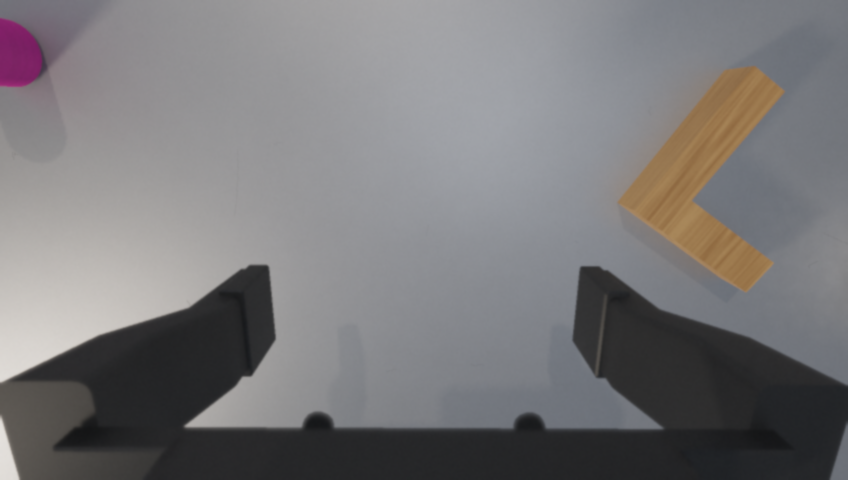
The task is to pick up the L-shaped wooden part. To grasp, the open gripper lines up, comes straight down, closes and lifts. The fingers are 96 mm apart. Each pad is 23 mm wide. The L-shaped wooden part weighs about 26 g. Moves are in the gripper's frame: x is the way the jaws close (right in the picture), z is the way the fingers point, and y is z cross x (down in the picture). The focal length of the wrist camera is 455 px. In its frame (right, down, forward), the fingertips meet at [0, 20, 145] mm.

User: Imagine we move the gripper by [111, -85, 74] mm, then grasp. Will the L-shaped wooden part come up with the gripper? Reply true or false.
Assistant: false

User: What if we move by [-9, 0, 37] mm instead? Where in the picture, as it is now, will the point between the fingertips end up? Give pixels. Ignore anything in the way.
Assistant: [400, 265]

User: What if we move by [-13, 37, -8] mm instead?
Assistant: [384, 419]

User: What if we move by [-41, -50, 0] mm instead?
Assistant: [281, 143]

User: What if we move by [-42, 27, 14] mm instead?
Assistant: [308, 354]

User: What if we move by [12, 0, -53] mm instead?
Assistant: [481, 408]

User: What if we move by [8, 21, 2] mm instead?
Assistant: [447, 360]

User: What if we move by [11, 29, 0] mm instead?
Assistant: [457, 385]

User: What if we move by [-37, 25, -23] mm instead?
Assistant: [292, 417]
